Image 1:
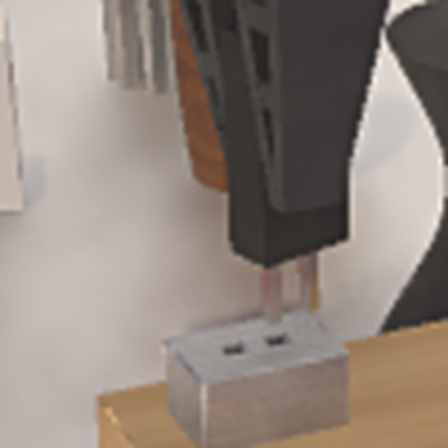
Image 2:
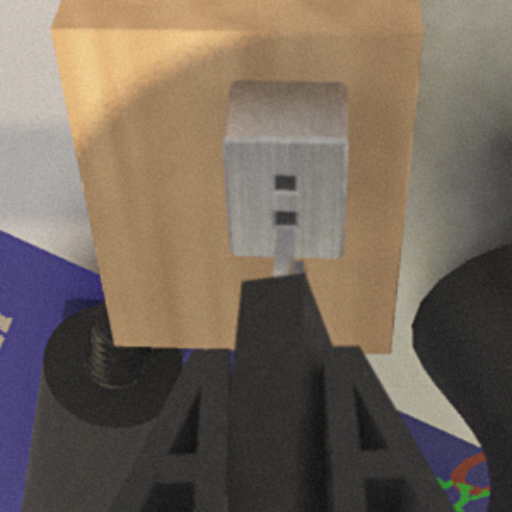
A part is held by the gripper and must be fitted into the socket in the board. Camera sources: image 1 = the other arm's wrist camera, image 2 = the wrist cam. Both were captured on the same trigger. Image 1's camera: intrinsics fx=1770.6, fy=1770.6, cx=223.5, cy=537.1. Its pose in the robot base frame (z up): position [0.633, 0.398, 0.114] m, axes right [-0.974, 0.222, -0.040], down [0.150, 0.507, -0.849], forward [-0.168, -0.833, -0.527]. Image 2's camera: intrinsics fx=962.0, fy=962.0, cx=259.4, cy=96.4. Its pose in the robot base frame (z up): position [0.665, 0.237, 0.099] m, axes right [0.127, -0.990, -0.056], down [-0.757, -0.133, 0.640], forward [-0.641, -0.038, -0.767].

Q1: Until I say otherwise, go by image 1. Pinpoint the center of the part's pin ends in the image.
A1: [291, 315]
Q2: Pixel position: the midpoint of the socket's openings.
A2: [255, 343]
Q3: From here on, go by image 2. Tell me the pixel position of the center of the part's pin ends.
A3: [292, 249]
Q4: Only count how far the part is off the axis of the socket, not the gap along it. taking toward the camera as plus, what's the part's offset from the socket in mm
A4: -4.5 mm
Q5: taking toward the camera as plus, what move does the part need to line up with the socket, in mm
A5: +4.5 mm
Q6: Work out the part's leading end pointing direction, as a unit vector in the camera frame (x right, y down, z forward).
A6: [0.07, -0.63, 0.77]
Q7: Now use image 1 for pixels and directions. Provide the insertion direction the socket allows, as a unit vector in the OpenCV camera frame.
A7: [0.04, 0.85, 0.53]
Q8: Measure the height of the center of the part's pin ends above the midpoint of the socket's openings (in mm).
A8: 2.1
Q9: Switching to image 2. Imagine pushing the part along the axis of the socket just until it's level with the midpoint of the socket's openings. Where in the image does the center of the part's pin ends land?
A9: [293, 234]
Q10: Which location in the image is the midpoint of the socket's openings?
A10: [285, 203]
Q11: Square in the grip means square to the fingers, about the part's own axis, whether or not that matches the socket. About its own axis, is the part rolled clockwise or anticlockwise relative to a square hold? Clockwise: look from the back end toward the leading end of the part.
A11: anticlockwise
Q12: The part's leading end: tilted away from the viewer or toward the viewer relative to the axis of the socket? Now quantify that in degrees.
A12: 0°
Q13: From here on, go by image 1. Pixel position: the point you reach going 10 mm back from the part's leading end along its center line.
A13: [289, 228]
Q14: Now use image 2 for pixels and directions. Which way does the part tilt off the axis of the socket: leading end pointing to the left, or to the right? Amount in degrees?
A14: 1° right
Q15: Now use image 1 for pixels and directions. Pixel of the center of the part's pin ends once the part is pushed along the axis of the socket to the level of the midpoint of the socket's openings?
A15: [291, 333]
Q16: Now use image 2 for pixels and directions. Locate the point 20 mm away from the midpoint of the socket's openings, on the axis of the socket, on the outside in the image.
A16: [277, 374]
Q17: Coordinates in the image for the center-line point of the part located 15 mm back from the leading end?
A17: [285, 375]
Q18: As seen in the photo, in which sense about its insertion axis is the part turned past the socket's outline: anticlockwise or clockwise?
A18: anticlockwise
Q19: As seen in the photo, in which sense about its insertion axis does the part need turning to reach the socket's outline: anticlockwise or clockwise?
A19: clockwise
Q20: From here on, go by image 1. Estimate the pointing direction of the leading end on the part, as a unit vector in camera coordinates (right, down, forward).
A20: [0.04, 0.84, 0.54]
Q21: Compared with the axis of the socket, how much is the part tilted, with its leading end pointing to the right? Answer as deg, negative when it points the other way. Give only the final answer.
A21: 0
